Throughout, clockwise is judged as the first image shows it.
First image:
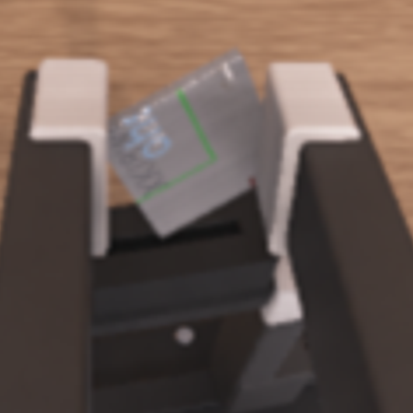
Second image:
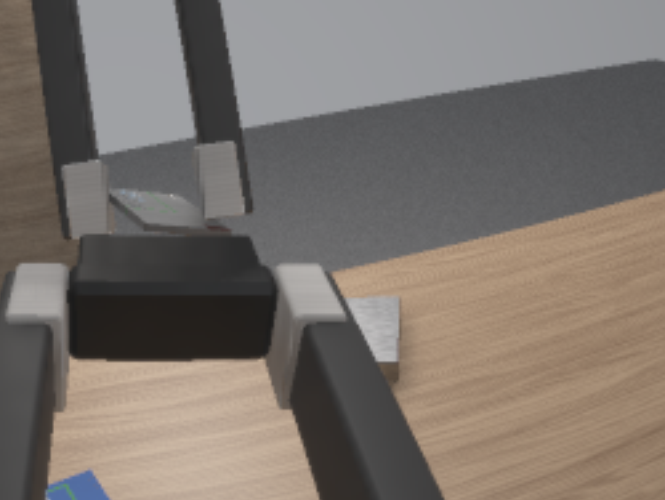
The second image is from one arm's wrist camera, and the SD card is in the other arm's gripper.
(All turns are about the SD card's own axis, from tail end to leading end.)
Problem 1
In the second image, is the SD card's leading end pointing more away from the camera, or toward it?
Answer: Toward
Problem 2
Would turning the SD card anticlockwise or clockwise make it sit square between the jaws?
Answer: Clockwise
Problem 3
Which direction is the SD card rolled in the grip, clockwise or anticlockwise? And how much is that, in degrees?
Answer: 22° anticlockwise
